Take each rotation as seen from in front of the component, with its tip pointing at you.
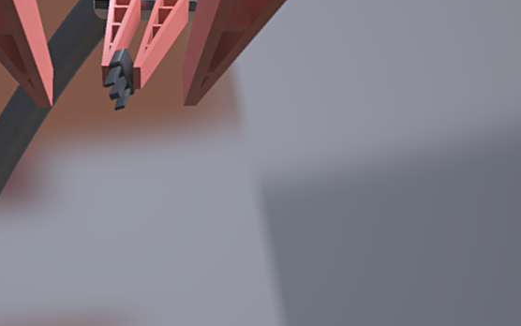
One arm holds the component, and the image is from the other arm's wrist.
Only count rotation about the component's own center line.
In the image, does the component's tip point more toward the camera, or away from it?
Toward
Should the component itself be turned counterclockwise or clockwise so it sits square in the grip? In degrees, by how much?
Clockwise, 21°
